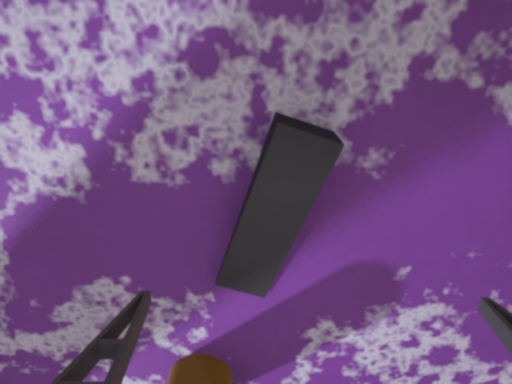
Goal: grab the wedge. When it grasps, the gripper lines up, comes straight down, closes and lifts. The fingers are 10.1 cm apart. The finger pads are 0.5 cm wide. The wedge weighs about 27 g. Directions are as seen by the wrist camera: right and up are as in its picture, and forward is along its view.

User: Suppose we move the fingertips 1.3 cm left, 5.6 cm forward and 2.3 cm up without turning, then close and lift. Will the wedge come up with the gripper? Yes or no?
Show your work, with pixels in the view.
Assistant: Open fingertips: [157, 212] and [375, 217]
Their height above the table: 0.6 cm
Way in: clear.
The fingers overlap it by 0.7 cm from their tips.
Width at the pads: 2.9 cm
Once gripped, the pads press on it about 15° from head-on.
Weight: about 27 g
Center of mass: [278, 198], 0.9 cm horizontally from the middle of where it's gripped
The pads can hold that.
Answer: Yes
